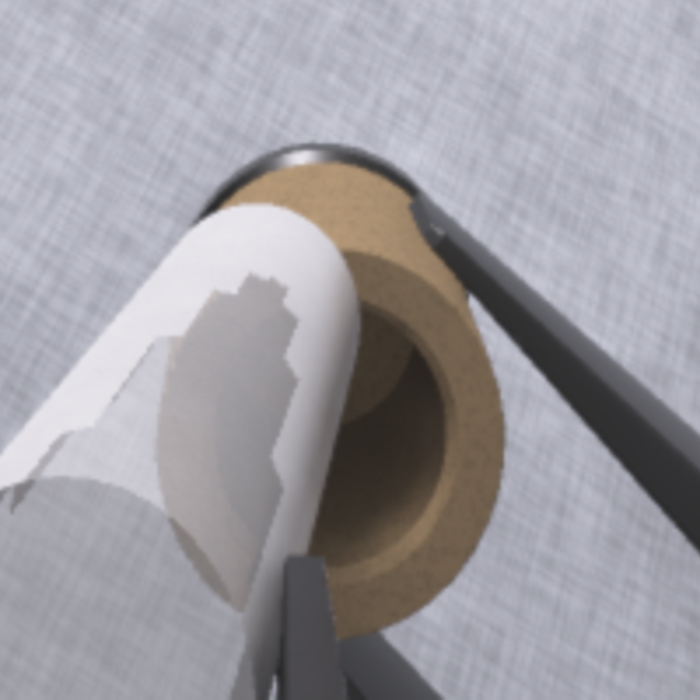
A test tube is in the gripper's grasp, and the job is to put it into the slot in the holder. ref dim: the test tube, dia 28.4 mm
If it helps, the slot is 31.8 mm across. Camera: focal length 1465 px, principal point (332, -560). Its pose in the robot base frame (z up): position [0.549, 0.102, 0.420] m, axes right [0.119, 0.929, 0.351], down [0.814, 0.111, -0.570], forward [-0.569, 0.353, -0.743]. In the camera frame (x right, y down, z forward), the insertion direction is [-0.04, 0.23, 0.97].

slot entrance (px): (331, 438)
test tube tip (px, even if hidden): (256, 318)
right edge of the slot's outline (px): (447, 429)
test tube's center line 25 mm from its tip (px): (227, 375)
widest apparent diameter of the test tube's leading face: 212 px
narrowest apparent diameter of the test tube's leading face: 185 px
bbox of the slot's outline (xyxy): [214, 309, 447, 572]
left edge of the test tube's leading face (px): (164, 321)
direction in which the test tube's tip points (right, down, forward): [0.09, 0.29, 0.95]
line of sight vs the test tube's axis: 15.8 deg
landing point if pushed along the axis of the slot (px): (256, 312)
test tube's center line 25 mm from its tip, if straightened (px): (254, 392)
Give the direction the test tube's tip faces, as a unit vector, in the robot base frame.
[-0.29, 0.45, -0.84]
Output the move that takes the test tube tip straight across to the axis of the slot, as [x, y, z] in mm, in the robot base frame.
[15.4, 10.2, -2.8]
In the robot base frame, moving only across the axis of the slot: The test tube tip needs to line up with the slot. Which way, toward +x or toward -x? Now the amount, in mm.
15.4 mm +x
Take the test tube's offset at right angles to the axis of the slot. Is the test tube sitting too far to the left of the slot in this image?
Yes
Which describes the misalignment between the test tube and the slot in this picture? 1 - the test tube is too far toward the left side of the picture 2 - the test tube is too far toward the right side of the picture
1
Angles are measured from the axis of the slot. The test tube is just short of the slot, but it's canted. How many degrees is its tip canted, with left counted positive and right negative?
-7.4°
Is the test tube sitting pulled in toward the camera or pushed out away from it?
Pulled in toward the camera, 16.0 mm.
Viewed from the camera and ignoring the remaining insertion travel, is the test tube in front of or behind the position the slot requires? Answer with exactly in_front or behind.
in_front
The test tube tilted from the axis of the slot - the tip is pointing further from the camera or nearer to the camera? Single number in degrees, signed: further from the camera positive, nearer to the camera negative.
4.5
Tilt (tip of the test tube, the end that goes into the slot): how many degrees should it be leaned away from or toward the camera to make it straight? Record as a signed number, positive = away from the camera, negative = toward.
-4.5°
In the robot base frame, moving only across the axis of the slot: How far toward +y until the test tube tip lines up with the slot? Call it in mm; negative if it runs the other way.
10.2
